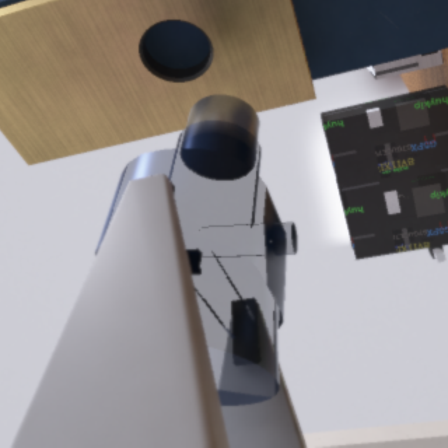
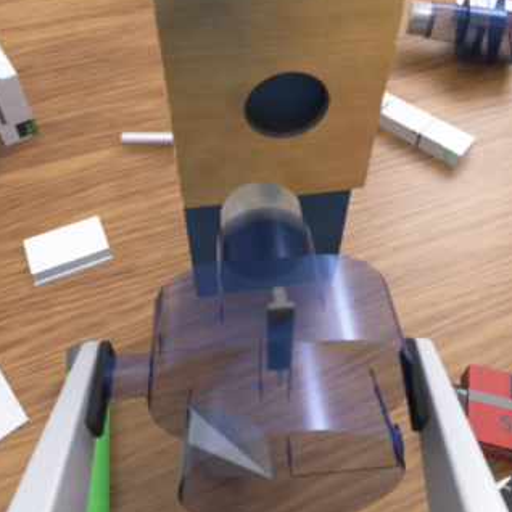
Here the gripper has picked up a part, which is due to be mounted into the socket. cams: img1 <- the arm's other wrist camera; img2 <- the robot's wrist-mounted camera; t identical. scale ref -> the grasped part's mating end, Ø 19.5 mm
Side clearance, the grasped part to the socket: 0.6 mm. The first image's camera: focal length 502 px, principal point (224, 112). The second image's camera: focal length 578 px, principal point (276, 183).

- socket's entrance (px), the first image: (176, 52)
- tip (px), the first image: (224, 118)
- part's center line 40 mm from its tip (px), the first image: (201, 250)
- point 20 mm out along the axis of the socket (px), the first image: (169, 92)
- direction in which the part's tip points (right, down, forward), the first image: [0.13, -0.72, 0.68]
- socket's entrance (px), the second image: (287, 106)
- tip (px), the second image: (260, 210)
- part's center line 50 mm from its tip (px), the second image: (282, 396)
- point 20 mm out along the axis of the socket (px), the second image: (302, 162)
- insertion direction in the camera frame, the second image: [-0.17, -0.75, 0.64]
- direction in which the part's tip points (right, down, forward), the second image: [-0.10, -0.65, 0.76]
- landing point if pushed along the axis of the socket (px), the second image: (247, 144)
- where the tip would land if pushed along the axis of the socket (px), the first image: (225, 69)
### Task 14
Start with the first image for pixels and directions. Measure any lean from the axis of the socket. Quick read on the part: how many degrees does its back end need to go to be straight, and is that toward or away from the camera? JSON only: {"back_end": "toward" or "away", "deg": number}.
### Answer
{"back_end": "toward", "deg": 7}
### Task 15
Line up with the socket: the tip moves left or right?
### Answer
left
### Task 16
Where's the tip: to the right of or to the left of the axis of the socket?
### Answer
right
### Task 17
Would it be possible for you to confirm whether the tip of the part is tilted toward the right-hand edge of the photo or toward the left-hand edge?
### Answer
It is tilted toward the right-hand edge.
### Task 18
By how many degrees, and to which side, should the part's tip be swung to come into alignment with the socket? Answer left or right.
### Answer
6 degrees, left
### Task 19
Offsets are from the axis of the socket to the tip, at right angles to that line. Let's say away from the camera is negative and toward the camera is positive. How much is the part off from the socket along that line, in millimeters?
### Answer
-5 mm
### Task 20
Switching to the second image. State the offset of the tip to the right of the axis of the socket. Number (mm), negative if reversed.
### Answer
-13
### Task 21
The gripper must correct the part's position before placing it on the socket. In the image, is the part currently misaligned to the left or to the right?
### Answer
To the left
